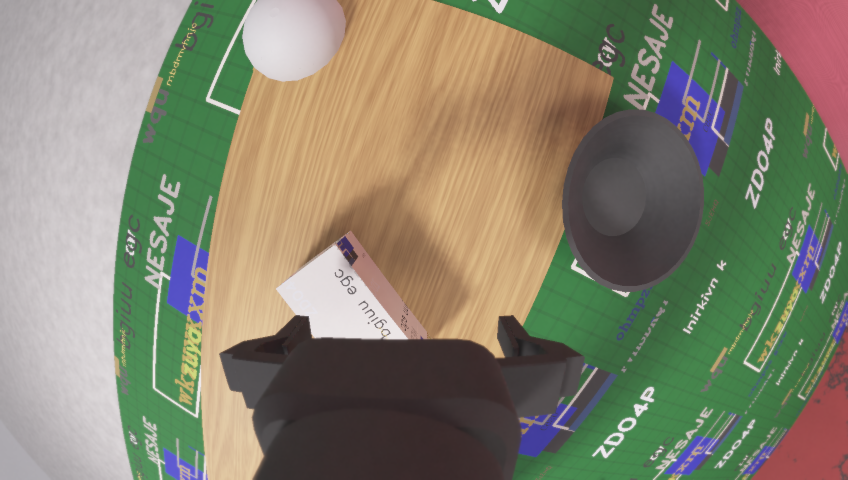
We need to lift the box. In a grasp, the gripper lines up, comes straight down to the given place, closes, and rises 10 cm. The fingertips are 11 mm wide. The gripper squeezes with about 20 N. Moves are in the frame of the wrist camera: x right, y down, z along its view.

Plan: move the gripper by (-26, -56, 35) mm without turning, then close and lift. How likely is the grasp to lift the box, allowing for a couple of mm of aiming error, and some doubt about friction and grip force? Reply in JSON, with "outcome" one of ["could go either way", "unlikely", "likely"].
{"outcome": "unlikely"}

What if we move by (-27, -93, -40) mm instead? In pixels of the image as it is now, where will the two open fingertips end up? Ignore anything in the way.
(217, 98) and (440, 77)

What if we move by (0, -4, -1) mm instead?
(309, 317) and (498, 317)

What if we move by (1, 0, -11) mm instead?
(303, 332) and (504, 333)

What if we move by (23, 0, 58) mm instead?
(376, 304) and (513, 302)

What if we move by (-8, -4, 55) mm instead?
(327, 298) and (465, 298)

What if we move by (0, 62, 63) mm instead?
(346, 392) and (473, 392)

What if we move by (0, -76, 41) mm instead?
(333, 174) and (482, 172)

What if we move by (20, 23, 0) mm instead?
(354, 376) and (535, 371)
